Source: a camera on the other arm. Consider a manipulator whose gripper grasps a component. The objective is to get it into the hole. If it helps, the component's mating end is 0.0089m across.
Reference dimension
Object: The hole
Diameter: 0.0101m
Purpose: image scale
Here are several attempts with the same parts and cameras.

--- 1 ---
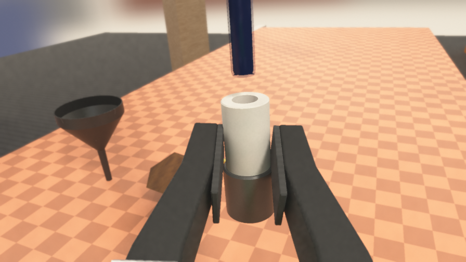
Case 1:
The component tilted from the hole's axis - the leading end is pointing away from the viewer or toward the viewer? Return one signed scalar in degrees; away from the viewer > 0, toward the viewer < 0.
0
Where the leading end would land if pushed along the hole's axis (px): (244,99)

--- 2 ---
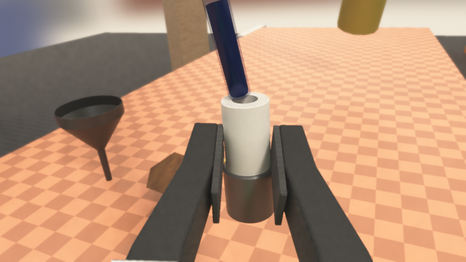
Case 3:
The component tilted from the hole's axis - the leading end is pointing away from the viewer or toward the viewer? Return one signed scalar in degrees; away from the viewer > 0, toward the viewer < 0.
7
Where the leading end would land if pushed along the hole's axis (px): (240,97)

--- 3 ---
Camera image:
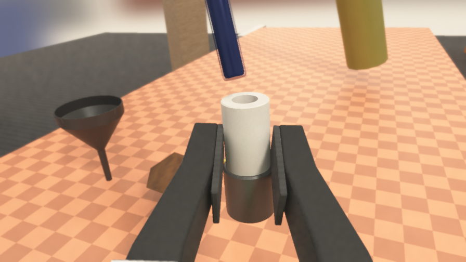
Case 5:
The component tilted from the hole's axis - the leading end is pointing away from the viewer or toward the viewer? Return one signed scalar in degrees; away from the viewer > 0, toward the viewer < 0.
-22
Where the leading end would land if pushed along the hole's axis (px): (236,101)

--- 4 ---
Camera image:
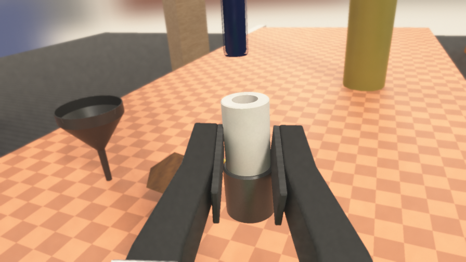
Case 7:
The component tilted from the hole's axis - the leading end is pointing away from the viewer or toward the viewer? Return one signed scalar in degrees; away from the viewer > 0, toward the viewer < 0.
-1
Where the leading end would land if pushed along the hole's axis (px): (238,99)

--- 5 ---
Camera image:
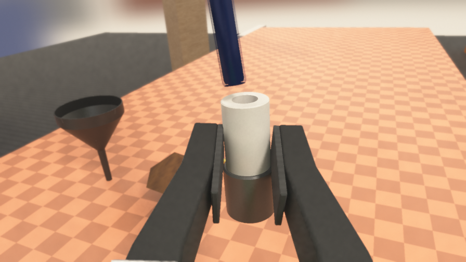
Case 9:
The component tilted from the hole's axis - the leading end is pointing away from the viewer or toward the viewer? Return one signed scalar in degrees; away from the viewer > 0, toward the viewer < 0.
-8
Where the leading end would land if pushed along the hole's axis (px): (235,101)

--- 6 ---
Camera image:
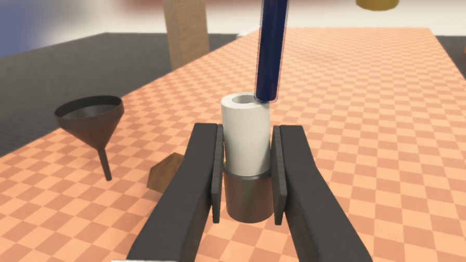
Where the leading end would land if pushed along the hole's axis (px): (265,101)

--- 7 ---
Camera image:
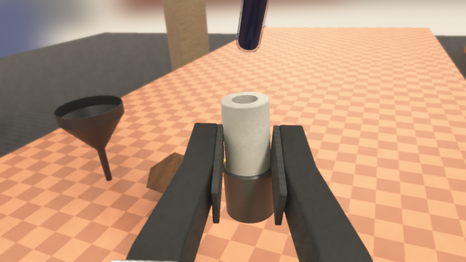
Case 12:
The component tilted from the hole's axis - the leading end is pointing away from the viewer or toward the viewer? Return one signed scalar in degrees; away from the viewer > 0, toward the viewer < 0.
29
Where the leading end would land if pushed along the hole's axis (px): (250,95)
